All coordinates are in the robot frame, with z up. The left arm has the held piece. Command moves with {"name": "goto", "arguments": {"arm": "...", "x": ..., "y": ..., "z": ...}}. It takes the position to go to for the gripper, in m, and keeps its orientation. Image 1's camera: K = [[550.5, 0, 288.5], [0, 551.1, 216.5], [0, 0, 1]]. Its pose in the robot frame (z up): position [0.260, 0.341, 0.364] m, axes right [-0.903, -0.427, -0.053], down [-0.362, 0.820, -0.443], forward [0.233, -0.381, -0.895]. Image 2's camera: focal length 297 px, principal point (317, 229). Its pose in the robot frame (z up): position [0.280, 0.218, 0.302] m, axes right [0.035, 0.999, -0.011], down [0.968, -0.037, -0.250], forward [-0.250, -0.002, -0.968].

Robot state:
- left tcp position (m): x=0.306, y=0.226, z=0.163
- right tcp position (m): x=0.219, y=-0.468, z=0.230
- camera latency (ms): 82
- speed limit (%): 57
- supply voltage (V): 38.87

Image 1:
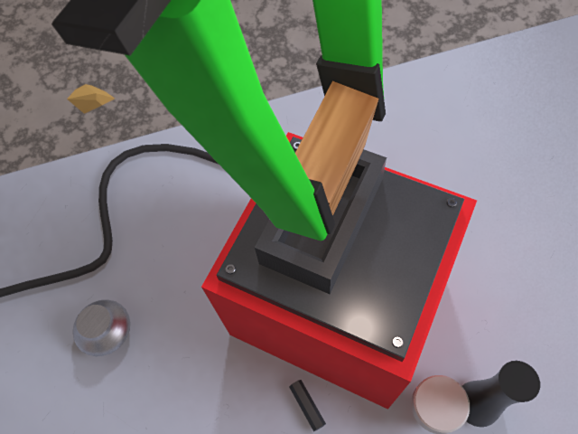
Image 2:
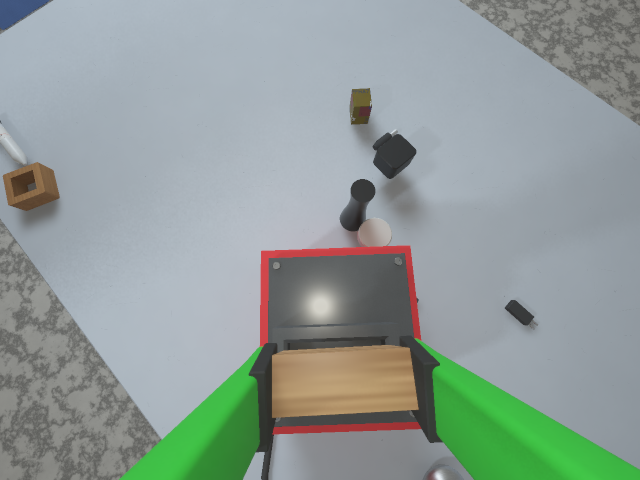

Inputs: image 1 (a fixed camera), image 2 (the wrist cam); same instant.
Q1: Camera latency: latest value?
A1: 82 ms
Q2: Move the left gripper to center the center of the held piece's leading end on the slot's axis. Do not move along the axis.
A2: {"name": "goto", "arguments": {"arm": "left", "x": 0.306, "y": 0.227, "z": 0.163}}
